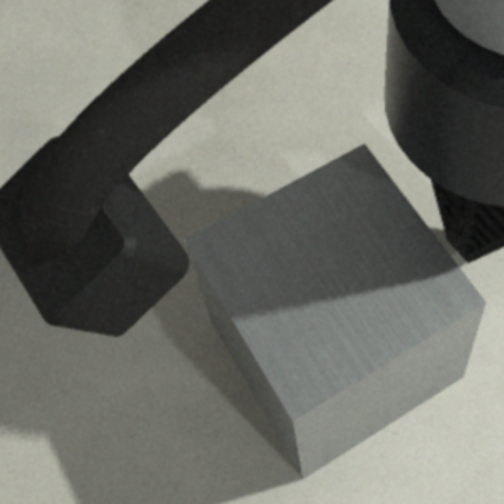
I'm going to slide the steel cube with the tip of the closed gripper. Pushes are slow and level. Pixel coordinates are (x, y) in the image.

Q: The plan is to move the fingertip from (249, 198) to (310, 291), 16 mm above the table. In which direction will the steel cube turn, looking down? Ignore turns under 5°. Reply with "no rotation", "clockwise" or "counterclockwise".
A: no rotation
